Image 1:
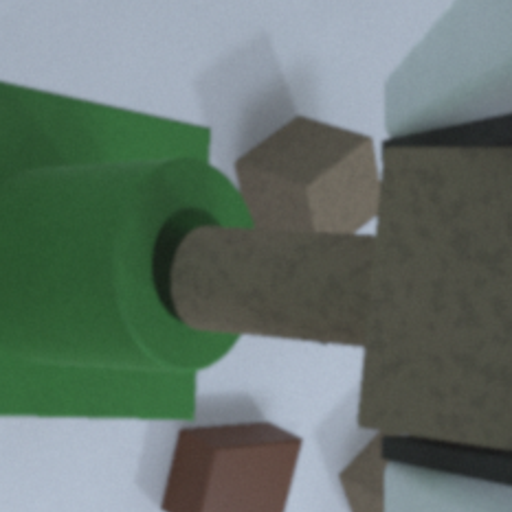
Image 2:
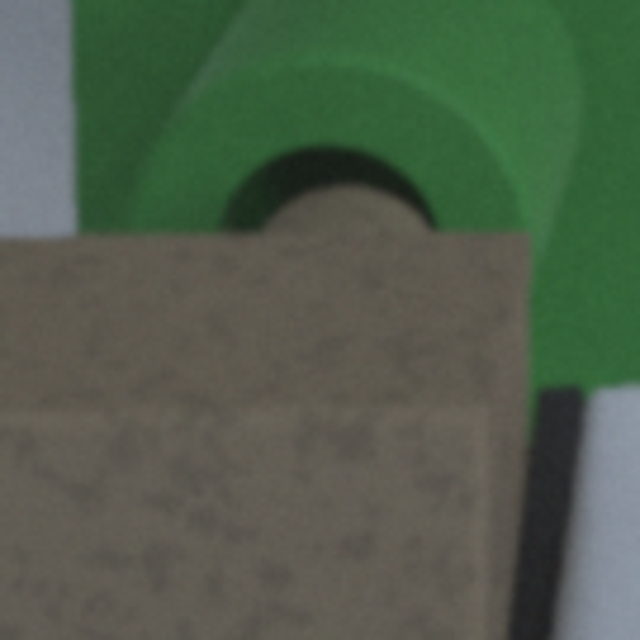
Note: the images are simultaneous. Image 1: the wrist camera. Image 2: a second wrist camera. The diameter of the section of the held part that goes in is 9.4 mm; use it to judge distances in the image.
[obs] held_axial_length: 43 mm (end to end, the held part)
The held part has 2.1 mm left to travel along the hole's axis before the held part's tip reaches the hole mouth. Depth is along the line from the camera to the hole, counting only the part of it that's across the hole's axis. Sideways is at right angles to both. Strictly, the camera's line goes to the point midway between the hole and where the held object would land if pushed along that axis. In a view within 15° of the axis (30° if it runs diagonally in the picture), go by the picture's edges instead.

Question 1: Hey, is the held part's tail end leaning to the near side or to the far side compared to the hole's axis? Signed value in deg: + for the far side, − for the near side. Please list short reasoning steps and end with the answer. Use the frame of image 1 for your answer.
Tip at [204, 278]
20 mm back along its center line: [398, 293]
If it were straight, that would be at [389, 278]
The difference has a component of 10.2 px to the far side
At about 7.26 px/mm, that's 10.2 / 7.26 = 1.4 mm
Its tail end leans asin(1.4 / 20) = 4° that way, so its tip points to the near side
So: 4
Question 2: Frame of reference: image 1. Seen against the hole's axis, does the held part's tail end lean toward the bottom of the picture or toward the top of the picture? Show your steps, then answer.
Tip at [204, 278]
20 mm back along its center line: [398, 293]
If it were straight, that would be at [389, 278]
The difference has a component of 14.8 px toward the bottom of the picture
At about 12.34 px/mm, that's 14.8 / 12.34 = 1.2 mm
Its tail end leans asin(1.2 / 20) = 3° that way, so its tip points toward the top of the picture
So: down
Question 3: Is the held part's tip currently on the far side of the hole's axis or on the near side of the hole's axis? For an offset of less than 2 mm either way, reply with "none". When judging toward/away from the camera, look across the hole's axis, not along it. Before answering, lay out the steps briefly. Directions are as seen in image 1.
Image 1: tip at [204, 278], hole at [192, 265]
Image 2: tip at [345, 282], hole at [328, 250]
Let g be the gap along the axis, d the offset away from image 1's camera, and s the offset downward in image 1
s ≈ 1.2 mm
In image 1 it looks 1.0 mm out along the axis: 0.74 g + 0.68 d = 1.0
In image 2 it looks 1.0 mm out along the axis: 0.43 g - 0.79 d - 0.44 s = 1.0
Solving: g = 2.1 mm, d = -0.8 mm
So: none
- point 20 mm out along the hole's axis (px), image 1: [373, 264]
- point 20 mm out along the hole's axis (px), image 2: [236, 442]
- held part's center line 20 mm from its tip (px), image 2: [280, 447]
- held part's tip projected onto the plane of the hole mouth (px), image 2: [354, 264]
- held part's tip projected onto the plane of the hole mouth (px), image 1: [186, 278]
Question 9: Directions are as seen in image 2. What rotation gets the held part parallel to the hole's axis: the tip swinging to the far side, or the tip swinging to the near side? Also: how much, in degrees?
5° to the near side
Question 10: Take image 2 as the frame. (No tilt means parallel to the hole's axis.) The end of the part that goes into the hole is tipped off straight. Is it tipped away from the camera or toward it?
away
